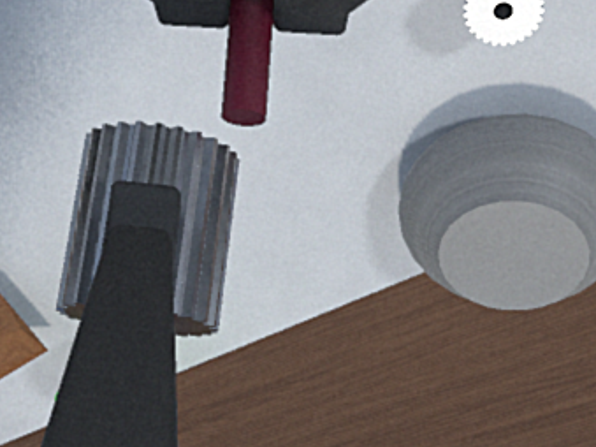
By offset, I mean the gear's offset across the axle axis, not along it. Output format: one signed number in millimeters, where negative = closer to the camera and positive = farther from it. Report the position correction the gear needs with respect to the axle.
-12.5

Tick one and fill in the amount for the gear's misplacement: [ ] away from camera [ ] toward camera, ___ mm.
Away from camera, 12.5 mm

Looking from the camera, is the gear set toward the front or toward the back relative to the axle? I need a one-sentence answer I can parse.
It is set toward the back.

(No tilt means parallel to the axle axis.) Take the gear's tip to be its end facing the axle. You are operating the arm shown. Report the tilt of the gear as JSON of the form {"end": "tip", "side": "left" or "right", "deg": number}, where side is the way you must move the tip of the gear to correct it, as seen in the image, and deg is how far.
{"end": "tip", "side": "left", "deg": 3}

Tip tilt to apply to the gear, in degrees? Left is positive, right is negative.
+3°

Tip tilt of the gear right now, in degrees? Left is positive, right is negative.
-3°

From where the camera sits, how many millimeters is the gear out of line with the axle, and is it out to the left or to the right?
9.8 mm, to the left

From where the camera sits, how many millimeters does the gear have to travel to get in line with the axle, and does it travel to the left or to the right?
9.8 mm, to the right
